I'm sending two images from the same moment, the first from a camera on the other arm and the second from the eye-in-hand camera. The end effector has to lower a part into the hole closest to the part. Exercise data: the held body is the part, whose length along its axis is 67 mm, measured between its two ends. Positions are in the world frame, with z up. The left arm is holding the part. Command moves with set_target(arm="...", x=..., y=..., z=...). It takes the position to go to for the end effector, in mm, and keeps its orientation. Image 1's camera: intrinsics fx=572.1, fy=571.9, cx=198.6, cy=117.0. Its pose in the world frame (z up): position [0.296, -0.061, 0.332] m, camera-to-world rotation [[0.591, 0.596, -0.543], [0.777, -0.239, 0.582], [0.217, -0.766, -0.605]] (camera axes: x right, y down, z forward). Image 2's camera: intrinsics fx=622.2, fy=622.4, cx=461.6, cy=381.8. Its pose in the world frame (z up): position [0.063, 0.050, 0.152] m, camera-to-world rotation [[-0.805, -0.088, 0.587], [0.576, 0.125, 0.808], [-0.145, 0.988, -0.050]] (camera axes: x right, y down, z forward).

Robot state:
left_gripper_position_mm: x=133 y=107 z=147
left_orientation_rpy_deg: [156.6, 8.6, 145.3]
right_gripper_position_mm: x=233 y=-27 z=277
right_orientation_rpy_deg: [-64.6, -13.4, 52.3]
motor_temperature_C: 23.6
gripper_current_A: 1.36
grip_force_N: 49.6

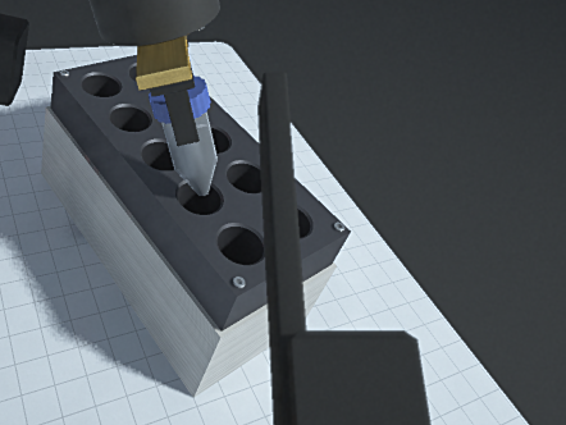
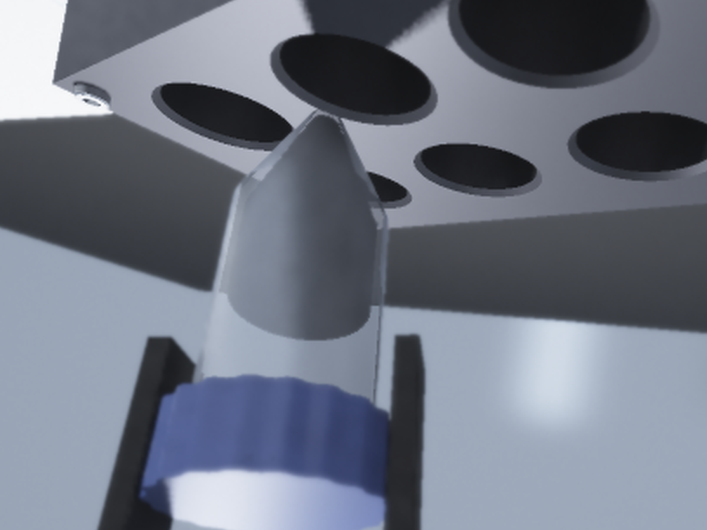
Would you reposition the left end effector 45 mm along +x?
set_target(arm="left", x=178, y=107, z=147)

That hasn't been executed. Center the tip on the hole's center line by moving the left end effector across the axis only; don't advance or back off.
set_target(arm="left", x=130, y=109, z=147)
